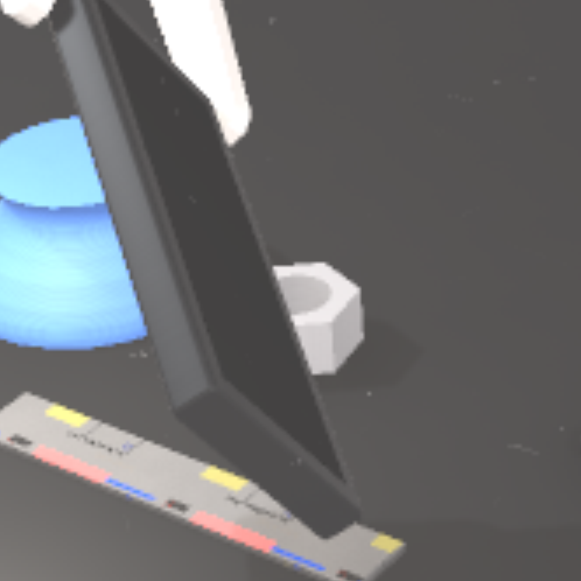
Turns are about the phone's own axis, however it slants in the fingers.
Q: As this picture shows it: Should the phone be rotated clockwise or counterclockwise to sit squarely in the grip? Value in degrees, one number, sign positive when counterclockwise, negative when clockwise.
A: 11
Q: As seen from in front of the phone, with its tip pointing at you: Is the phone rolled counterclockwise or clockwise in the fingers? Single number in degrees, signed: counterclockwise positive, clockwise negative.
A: -11
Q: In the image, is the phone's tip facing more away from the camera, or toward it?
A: Toward
